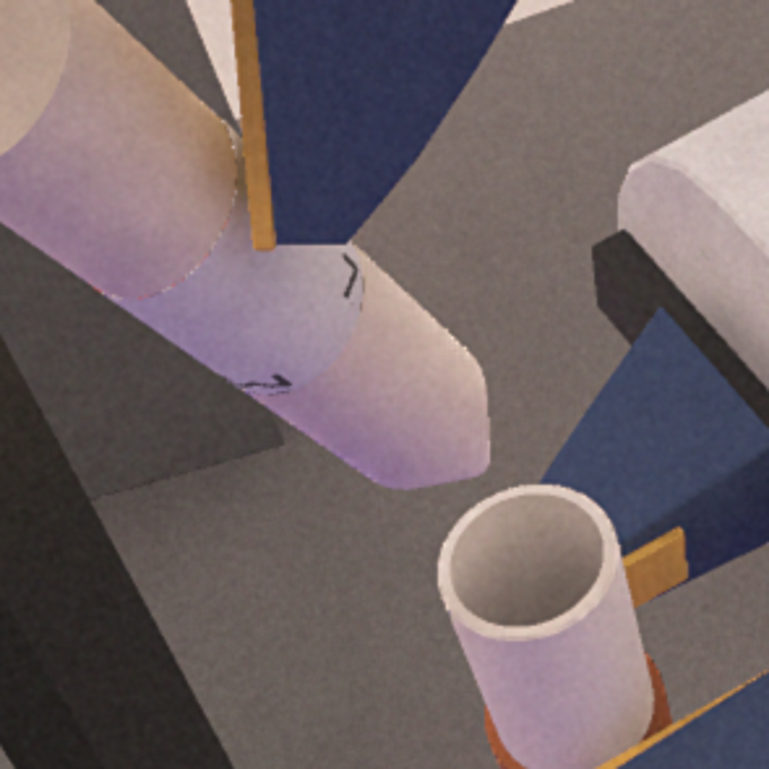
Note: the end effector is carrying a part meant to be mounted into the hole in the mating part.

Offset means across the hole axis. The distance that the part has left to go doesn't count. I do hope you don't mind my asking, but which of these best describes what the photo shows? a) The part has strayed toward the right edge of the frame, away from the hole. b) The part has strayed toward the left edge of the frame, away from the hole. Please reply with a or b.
b

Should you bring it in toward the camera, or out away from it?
Out away from it

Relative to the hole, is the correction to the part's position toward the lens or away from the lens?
Away from the lens

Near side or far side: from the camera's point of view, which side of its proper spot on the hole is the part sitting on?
Near side

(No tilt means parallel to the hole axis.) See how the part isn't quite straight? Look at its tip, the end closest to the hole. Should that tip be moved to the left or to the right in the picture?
Left

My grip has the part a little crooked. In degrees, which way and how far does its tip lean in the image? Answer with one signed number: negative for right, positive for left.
-16.2°

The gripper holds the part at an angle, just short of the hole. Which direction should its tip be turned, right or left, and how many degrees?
Left, 16.2 degrees

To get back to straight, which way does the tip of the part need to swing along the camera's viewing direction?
Toward the camera

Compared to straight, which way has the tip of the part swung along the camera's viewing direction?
Away from the camera
